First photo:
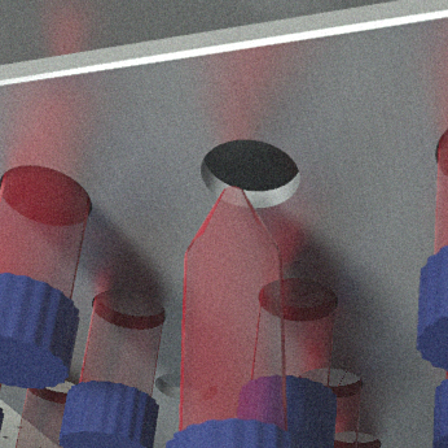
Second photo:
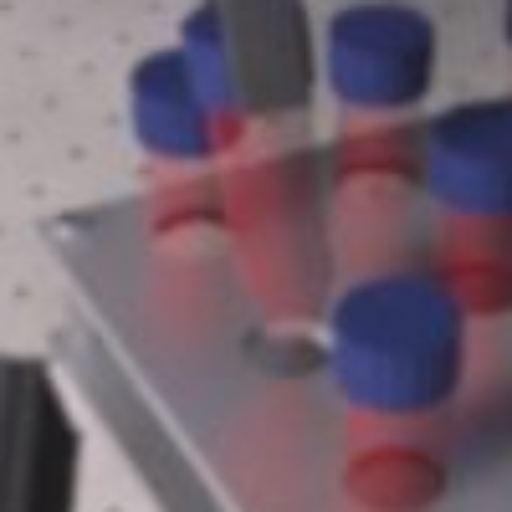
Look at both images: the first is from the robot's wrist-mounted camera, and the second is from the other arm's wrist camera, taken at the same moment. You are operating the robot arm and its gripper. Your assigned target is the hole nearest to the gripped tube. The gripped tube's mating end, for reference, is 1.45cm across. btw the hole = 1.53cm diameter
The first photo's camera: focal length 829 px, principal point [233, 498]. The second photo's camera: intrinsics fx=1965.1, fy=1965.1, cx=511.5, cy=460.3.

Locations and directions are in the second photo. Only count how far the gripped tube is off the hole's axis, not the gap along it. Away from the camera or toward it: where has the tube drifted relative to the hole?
Toward it
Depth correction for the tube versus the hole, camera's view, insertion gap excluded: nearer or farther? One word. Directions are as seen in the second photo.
farther
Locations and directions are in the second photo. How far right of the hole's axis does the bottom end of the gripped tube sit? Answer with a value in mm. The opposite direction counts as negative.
+2
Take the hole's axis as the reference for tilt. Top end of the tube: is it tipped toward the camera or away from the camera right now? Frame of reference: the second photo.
away
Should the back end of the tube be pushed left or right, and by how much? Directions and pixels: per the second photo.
Right, 7°
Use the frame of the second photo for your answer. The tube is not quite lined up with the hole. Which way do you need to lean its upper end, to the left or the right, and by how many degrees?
To the right, 7°
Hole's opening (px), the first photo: [250, 175]
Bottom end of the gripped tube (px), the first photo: [233, 194]
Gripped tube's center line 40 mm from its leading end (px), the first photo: [233, 422]
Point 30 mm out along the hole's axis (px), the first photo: [228, 350]
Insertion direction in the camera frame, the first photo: [0.11, -0.95, 0.31]
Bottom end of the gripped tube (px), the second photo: [299, 342]
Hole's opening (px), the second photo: [288, 348]
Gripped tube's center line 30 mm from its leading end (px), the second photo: [270, 174]
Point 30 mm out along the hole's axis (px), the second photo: [284, 189]
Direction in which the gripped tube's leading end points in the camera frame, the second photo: [0.08, 0.80, 0.60]
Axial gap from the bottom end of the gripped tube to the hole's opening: 3 mm
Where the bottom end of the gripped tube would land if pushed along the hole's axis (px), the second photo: [299, 356]
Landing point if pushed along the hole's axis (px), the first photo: [235, 180]
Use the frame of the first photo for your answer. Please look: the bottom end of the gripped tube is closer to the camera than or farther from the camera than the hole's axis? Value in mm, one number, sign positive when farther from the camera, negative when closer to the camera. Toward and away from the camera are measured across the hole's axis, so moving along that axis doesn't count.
+2
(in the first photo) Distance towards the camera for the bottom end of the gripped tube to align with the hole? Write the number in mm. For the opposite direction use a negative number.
+2
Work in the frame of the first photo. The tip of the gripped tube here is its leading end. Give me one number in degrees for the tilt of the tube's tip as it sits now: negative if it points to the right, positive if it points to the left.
+6°
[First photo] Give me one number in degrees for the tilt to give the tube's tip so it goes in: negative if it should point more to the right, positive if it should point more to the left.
-6°
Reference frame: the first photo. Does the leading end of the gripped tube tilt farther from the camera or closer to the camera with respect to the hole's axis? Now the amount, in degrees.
Farther, 7°
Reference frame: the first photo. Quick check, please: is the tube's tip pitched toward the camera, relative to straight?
No
